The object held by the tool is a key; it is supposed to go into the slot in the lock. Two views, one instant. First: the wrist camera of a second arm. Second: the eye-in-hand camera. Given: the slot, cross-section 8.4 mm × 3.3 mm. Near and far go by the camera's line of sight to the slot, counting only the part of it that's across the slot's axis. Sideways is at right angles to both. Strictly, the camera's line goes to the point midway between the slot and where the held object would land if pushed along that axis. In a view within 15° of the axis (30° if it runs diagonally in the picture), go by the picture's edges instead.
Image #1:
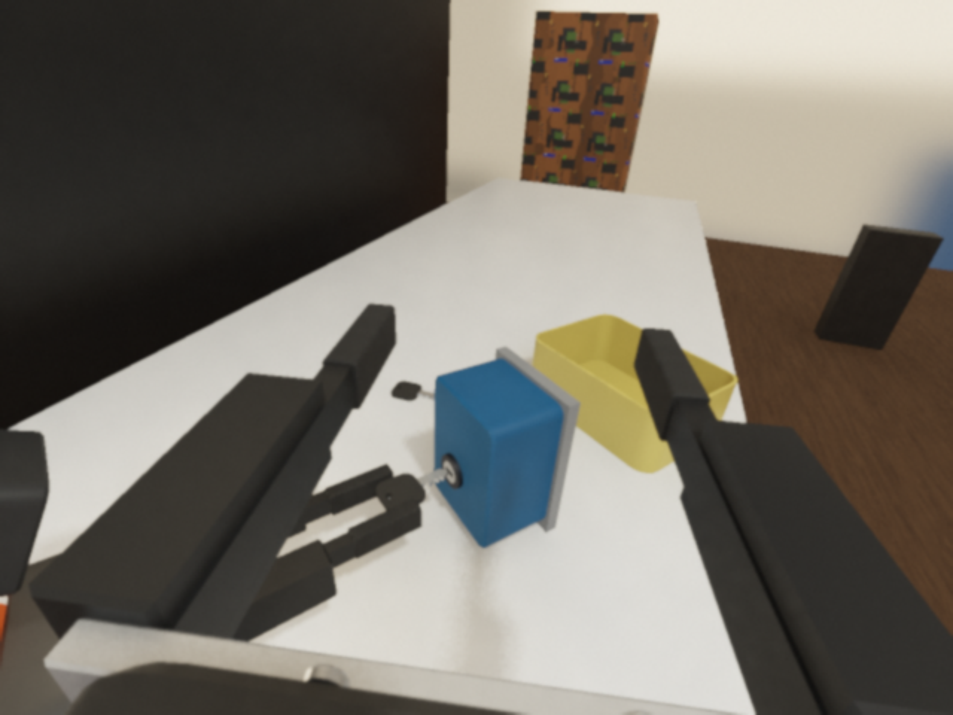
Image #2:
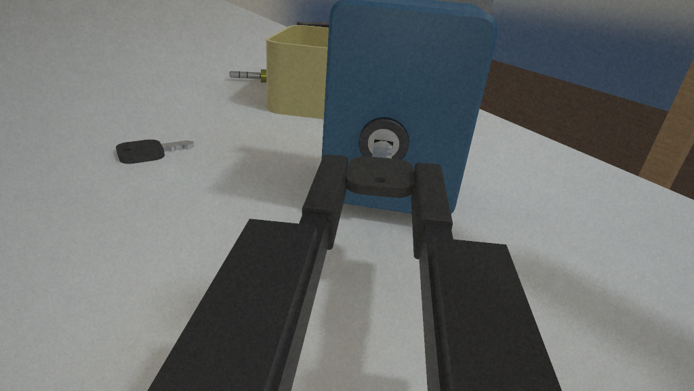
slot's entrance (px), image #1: [449, 472]
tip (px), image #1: [446, 472]
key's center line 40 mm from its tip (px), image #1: [386, 499]
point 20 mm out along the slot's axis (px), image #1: [419, 483]
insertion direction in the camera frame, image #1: [0.85, -0.23, 0.48]
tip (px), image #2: [383, 144]
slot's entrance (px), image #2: [383, 143]
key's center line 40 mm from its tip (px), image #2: [379, 186]
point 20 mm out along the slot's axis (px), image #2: [379, 162]
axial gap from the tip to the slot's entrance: 2 mm
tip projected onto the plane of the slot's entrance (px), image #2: [383, 142]
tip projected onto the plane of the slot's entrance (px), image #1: [449, 471]
